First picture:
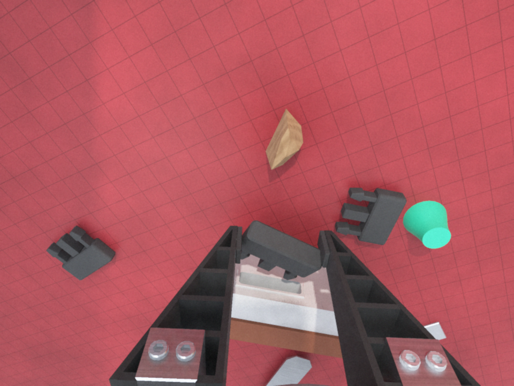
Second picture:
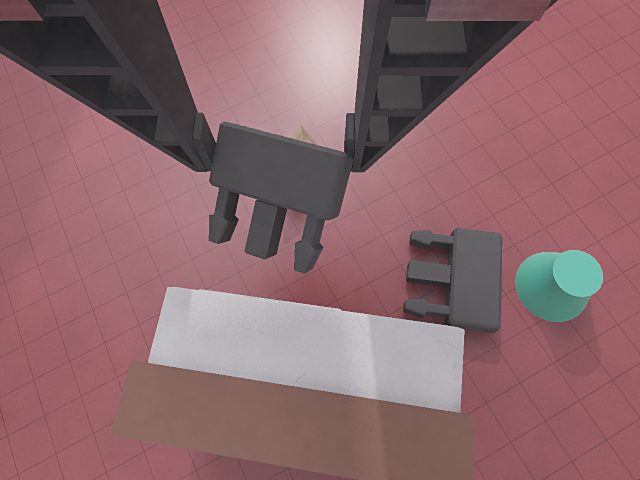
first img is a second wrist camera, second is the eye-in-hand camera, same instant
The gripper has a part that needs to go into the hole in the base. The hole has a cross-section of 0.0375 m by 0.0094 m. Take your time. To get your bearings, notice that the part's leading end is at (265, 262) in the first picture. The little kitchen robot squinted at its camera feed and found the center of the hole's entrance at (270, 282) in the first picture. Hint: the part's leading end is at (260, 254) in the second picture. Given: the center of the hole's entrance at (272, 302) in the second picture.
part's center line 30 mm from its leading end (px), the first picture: (283, 247)
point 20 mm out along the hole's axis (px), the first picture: (278, 258)
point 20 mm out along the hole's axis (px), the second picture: (284, 238)
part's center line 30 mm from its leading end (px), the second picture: (282, 157)
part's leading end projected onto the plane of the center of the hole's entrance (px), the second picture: (251, 300)
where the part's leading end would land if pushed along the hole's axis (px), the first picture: (259, 279)

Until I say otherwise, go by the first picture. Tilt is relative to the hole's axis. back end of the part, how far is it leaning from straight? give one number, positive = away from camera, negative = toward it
-28°

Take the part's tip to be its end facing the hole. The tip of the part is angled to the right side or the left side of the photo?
It is angled to the left side.

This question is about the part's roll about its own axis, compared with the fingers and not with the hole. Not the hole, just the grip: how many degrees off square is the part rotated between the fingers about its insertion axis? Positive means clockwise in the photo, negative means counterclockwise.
18°

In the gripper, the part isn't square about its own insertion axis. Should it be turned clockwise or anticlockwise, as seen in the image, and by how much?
anticlockwise, 18°

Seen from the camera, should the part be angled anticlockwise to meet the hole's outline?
Yes

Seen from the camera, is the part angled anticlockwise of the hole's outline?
No

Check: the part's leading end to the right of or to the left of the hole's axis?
left

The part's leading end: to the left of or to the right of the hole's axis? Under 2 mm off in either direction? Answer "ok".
left

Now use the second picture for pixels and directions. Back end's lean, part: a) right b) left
a
